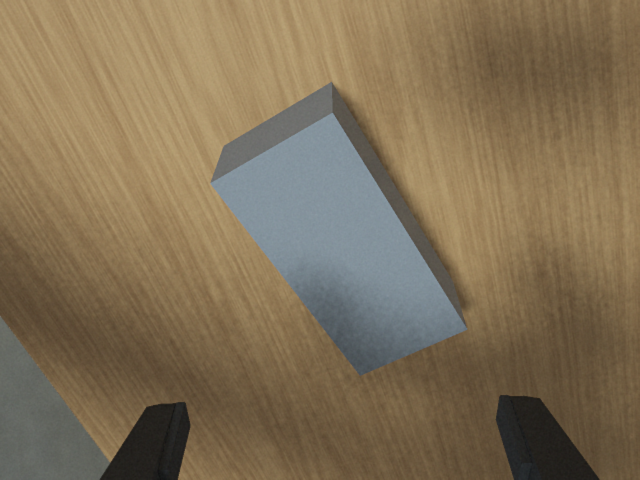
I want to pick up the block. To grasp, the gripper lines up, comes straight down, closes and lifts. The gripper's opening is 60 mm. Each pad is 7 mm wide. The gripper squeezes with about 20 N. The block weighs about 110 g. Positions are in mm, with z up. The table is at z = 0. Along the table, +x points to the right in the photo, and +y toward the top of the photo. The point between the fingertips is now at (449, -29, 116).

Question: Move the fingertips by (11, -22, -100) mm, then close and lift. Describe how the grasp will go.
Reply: A finger hits the block on the way in.

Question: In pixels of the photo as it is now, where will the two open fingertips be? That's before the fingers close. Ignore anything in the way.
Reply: (279, 240) and (450, 235)

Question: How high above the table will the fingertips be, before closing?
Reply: 16 mm

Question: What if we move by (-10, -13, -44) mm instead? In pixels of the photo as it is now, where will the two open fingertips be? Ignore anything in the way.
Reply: (186, 321) and (411, 315)

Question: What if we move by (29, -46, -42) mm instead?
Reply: (332, 411) and (538, 407)

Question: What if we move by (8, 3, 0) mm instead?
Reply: (228, 401) and (541, 394)

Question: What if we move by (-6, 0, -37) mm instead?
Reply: (191, 297) and (434, 291)

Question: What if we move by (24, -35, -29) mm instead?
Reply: (313, 424) and (541, 419)

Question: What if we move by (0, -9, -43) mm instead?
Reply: (223, 312) and (452, 306)
